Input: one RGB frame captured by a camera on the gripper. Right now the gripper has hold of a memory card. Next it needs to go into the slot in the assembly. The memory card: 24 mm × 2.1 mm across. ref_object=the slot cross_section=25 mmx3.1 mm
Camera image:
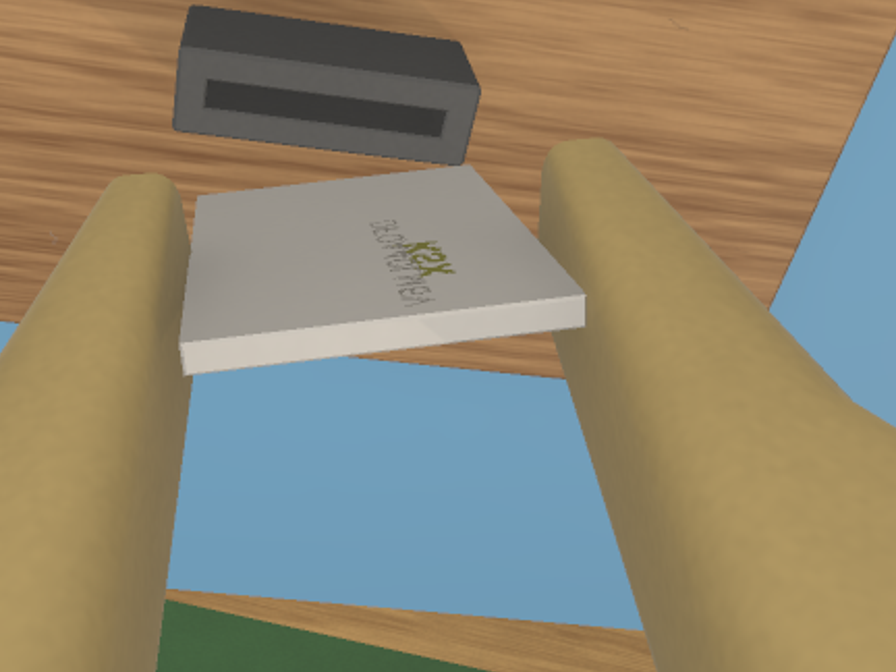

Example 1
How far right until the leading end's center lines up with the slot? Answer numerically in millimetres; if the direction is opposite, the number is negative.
-0.1
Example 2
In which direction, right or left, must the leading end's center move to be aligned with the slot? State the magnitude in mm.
Left, 0.1 mm
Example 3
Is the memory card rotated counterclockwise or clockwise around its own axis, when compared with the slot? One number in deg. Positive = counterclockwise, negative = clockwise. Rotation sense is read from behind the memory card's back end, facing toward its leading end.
14
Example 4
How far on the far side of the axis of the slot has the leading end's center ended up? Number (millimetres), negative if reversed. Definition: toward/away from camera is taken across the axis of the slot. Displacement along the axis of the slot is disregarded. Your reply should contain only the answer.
-0.4
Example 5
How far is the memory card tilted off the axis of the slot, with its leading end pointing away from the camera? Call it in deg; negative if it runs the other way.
12
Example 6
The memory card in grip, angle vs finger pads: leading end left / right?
Left
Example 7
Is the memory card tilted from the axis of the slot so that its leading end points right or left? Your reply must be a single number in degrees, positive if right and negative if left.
-4
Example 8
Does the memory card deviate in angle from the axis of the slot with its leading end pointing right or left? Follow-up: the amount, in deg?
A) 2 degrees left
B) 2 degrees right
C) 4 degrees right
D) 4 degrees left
D
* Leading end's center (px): x=335, y=191
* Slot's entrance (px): x=326, y=110
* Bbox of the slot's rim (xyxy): [204, 80, 446, 138]
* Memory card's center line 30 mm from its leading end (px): x=381, y=323
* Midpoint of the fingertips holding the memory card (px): x=363, y=233
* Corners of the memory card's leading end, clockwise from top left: x=197, y=195, x=469, y=164, x=470, y=186, x=200, y=218
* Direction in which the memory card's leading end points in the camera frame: [-0.08, -0.33, 0.94]
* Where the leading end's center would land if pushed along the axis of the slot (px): x=326, y=106
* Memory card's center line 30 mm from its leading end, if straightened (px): x=357, y=413
